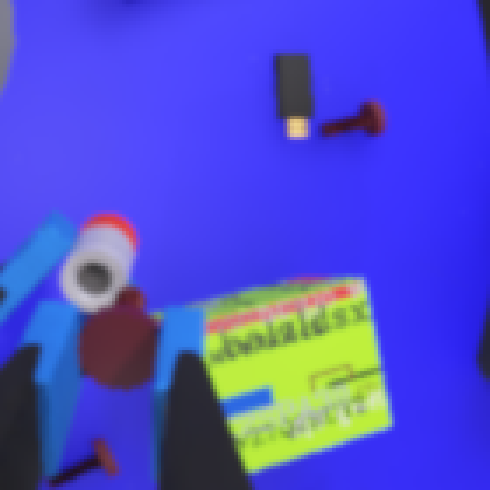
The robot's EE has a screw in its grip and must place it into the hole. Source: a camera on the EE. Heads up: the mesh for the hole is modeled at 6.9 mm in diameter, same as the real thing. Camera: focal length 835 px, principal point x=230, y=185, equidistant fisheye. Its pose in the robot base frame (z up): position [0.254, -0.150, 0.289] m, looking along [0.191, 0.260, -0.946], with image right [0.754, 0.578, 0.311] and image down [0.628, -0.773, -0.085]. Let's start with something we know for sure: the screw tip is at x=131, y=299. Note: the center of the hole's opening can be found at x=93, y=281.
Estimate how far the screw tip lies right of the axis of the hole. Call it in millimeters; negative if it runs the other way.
7.8
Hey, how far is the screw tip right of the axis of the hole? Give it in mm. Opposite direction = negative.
7.8
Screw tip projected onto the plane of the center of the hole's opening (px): x=131, y=298
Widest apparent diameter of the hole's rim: 36 px
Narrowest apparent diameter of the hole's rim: 33 px
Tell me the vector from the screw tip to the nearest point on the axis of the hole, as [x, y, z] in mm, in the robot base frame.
[-7.6, -1.8, -0.9]
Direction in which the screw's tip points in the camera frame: [-0.03, -0.23, 0.97]
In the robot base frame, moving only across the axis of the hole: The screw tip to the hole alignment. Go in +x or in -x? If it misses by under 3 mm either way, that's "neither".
-x
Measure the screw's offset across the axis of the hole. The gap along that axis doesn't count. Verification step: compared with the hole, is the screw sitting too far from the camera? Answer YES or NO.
YES
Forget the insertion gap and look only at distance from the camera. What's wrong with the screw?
Too far from the camera.
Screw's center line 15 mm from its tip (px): x=124, y=330
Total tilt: 2°
